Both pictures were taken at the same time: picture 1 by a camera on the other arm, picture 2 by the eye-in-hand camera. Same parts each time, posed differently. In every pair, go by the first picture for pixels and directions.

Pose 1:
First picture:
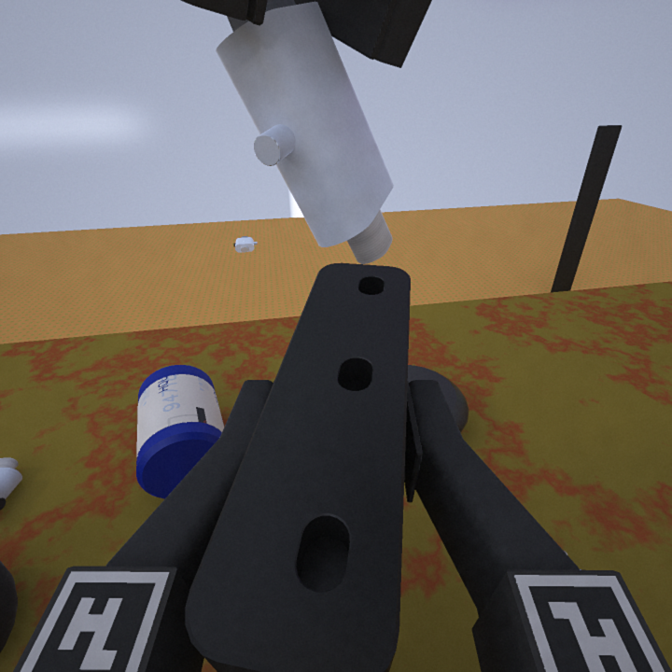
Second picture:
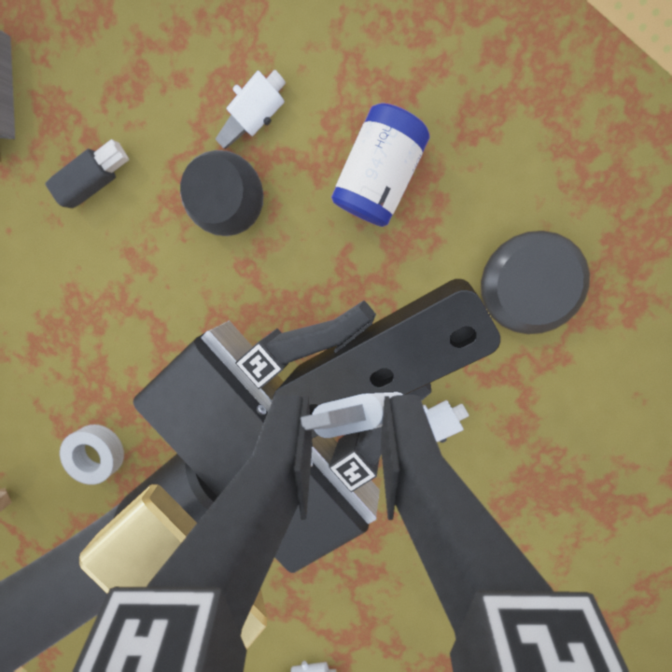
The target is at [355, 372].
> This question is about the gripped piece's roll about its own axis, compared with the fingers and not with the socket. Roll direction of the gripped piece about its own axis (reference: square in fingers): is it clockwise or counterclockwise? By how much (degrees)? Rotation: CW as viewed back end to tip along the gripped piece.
Counterclockwise, 13°

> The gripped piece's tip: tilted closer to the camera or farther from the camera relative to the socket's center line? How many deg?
Closer, 3°

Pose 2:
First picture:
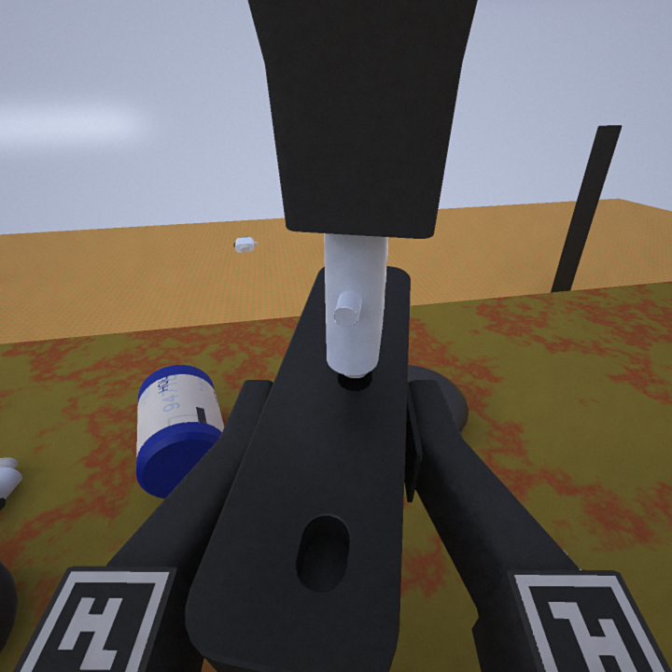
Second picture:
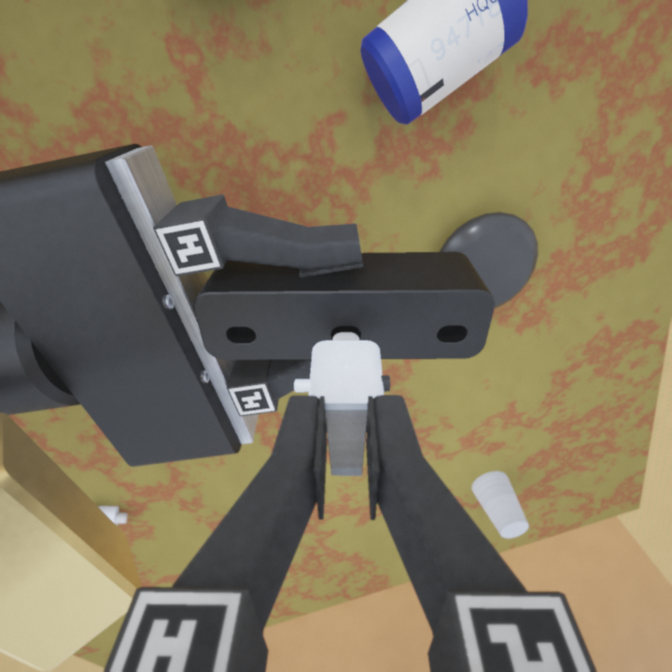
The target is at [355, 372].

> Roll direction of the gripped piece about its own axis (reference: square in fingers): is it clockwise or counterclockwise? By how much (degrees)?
0°

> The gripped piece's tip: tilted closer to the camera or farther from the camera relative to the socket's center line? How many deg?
0°

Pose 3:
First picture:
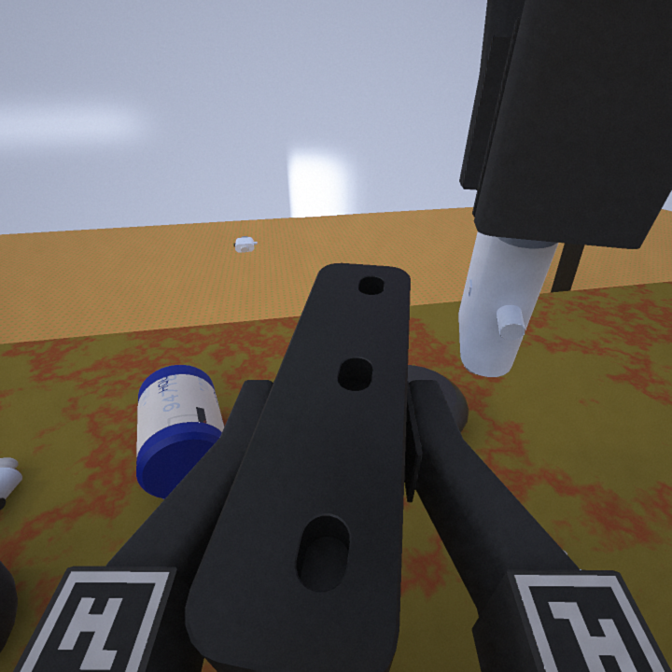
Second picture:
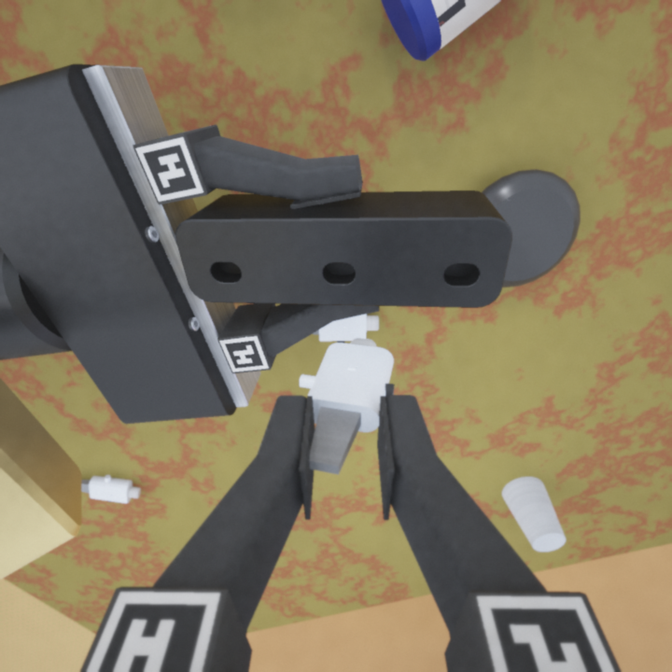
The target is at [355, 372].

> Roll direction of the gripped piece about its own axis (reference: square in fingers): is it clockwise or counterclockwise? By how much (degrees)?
0°

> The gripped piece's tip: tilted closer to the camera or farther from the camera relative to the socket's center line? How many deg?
Farther, 6°

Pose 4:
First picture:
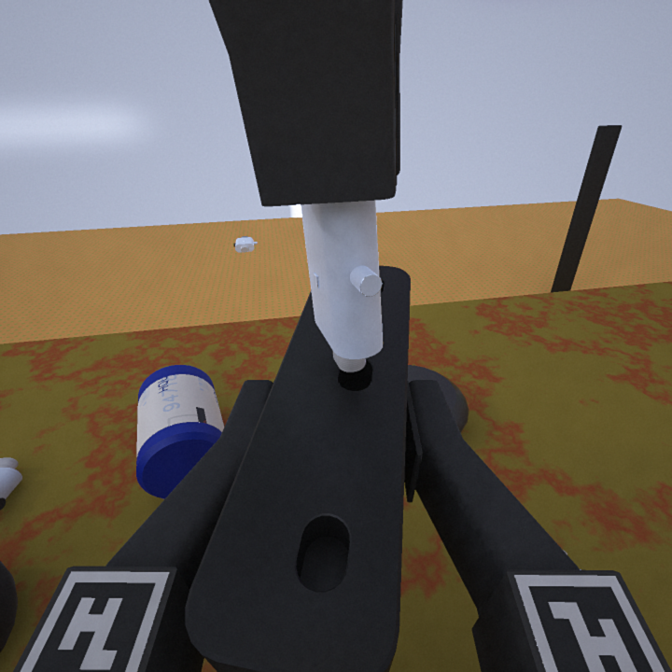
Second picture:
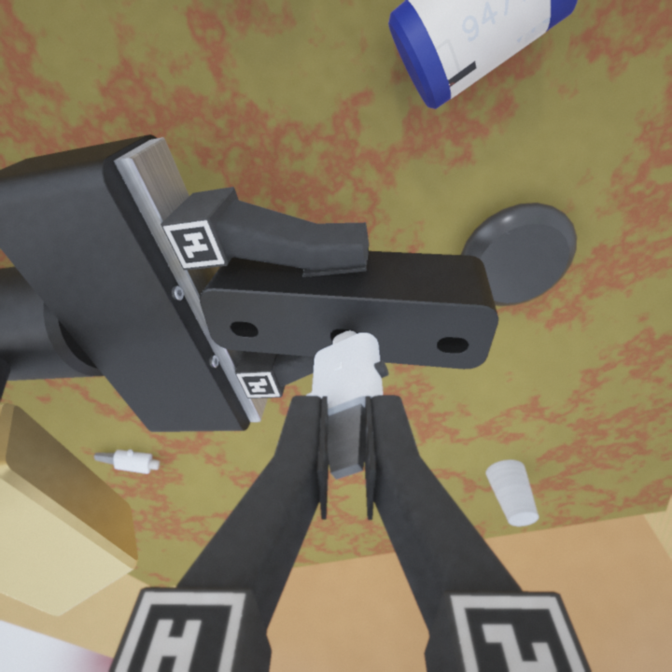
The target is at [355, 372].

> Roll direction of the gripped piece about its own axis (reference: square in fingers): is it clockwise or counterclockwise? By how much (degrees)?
Counterclockwise, 28°

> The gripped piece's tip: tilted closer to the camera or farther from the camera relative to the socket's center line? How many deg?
Closer, 8°
